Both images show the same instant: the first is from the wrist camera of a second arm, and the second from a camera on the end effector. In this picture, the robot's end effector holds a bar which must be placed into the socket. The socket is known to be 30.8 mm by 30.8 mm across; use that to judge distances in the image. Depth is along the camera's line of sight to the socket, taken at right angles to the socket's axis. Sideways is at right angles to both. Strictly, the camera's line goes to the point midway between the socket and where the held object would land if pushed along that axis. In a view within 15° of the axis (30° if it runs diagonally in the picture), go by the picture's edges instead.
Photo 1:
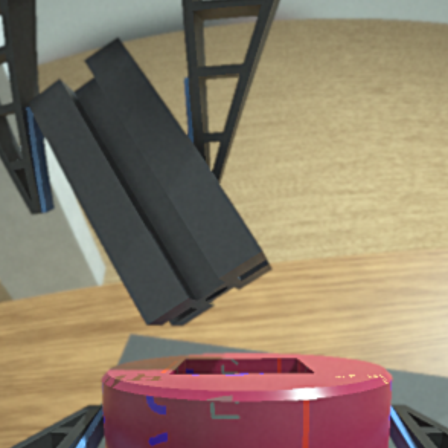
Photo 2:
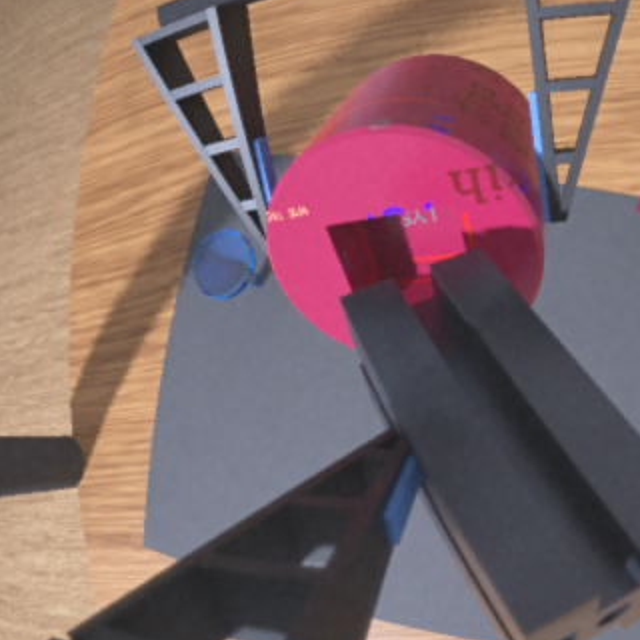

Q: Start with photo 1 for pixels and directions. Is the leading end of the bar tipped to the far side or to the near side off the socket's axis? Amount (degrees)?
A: near side, 8.3°
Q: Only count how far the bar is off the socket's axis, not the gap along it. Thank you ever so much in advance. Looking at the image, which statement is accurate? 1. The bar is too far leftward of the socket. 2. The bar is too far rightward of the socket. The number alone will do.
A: 1
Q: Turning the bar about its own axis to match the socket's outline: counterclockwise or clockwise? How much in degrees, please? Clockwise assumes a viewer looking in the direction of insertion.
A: counterclockwise, 7.8°
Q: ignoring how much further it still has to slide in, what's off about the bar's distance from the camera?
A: it's too far
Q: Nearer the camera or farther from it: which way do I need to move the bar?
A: Nearer the camera.
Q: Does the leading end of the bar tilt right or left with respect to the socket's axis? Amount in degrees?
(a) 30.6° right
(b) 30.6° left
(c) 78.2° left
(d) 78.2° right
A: a
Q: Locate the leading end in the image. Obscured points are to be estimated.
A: [216, 293]
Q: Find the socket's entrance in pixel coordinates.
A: [241, 365]
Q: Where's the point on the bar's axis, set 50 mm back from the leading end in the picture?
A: [124, 142]
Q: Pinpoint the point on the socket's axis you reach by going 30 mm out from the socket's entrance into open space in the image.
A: [241, 240]
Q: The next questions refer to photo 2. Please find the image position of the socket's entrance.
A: [405, 270]
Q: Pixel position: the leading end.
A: [420, 326]
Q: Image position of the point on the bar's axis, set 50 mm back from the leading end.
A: [540, 509]
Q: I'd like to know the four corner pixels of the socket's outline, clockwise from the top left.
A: [325, 225], [454, 205], [482, 313], [366, 326]
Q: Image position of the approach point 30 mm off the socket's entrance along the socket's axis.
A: [377, 361]
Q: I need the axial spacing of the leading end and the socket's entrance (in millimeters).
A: 17.2 mm
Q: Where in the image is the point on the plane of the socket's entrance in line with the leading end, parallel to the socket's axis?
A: [433, 277]
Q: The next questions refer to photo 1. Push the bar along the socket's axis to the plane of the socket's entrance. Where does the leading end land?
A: [217, 363]
